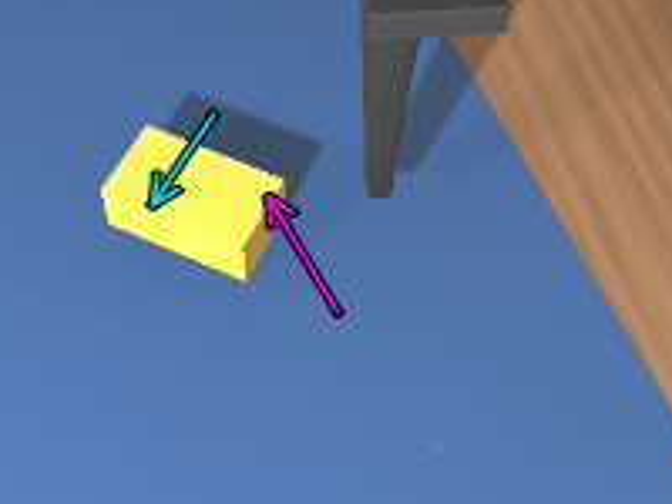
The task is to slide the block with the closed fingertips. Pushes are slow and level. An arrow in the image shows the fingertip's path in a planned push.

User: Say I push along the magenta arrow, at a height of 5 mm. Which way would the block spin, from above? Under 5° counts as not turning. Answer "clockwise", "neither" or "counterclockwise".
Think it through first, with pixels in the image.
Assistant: The push goes from [338, 313] to [268, 196].
In the image, it goes mostly up.
The center of mass is at [195, 202]. Projected to the push's height, it's at [196, 206].
The push's line passes right of the center of mass.
Pushing up, right of the center of mass, turns it counterclockwise.
Answer: counterclockwise
